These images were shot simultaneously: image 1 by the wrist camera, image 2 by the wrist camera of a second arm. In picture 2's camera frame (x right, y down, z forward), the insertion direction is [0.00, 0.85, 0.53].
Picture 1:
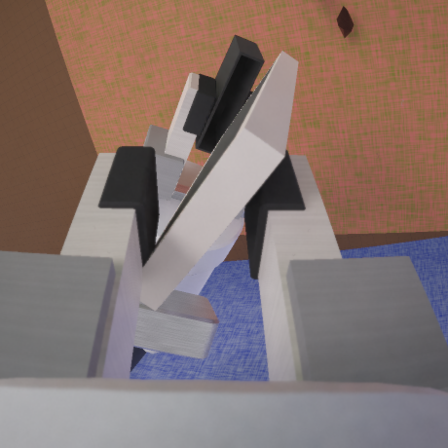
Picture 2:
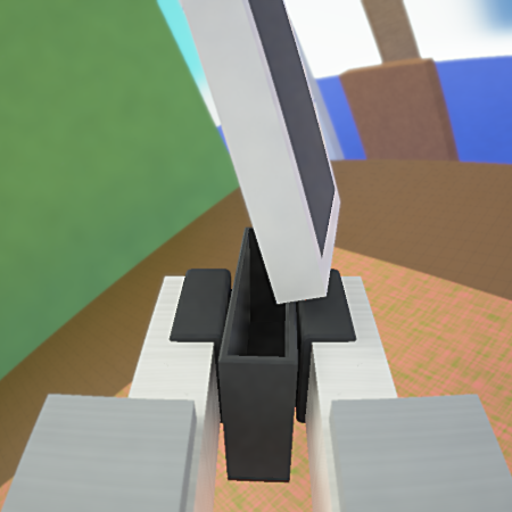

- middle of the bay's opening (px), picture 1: (228, 107)
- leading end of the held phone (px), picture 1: (258, 100)
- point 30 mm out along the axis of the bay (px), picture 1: (232, 137)
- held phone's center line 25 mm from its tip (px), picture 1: (251, 115)
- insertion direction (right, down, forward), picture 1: [0.01, -0.58, 0.82]
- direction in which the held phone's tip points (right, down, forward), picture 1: [0.26, -0.43, 0.87]
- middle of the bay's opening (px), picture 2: (264, 277)
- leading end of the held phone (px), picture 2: (315, 241)
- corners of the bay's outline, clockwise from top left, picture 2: (249, 228), (288, 228), (289, 357), (226, 355)
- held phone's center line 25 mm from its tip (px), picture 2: (285, 133)
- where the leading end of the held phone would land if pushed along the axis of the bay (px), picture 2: (314, 257)
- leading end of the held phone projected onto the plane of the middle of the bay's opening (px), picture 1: (257, 97)
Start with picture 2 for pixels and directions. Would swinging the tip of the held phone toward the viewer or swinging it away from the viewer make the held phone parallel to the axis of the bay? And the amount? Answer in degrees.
away, 3°
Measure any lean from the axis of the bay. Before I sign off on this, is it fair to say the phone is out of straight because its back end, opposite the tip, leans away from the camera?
Yes
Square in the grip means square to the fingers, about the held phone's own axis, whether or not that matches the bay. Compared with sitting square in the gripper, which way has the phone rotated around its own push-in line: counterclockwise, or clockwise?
It has rotated clockwise, by 31 degrees.
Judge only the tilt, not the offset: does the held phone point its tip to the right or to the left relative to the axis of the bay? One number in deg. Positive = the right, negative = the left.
17
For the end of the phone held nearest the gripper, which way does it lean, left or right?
left
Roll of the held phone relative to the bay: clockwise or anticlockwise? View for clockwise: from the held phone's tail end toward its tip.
clockwise
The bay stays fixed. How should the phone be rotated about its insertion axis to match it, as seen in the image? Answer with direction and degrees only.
counterclockwise 9 degrees
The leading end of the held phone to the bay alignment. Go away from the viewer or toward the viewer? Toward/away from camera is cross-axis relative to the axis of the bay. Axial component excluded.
toward
